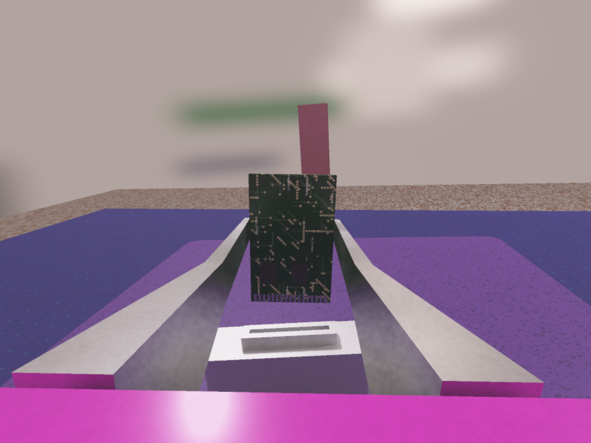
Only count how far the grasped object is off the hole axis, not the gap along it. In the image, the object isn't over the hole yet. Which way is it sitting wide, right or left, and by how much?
Right, 1.7 mm
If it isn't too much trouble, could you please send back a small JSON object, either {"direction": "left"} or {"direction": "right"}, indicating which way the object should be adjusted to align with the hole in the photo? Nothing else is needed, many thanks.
{"direction": "left"}
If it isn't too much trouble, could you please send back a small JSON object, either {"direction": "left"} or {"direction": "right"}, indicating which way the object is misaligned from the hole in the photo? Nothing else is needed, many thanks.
{"direction": "right"}
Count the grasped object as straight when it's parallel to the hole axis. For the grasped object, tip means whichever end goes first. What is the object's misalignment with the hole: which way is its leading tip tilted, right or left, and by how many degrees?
Left, 5 degrees
